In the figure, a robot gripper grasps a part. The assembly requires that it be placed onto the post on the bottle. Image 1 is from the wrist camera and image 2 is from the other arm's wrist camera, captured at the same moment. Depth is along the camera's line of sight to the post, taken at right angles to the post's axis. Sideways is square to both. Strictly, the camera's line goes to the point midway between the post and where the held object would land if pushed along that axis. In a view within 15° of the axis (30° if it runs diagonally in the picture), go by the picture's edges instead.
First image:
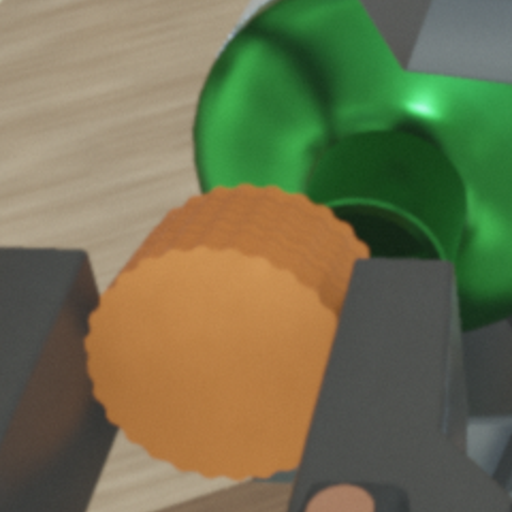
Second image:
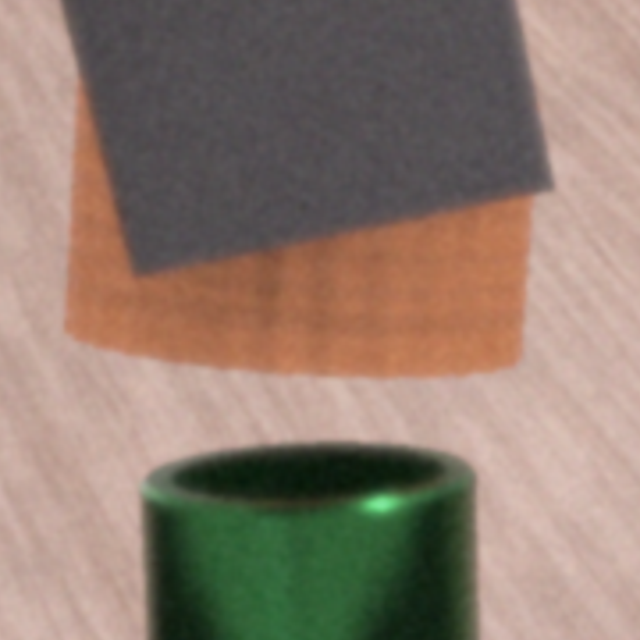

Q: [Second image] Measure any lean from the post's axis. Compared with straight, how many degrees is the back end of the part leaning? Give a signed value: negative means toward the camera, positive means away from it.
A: +1.6°
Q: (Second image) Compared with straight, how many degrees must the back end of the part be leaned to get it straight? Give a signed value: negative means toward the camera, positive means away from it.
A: -1.6°
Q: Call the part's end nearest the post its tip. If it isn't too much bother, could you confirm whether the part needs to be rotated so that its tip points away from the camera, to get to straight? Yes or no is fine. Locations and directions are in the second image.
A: Yes
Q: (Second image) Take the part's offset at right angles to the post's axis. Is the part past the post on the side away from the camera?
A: Yes
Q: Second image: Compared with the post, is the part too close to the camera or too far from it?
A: Too far
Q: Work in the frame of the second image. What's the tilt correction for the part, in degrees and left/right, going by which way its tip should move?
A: 5.4° right
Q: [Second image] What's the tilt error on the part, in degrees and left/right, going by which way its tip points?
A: 5.4° left
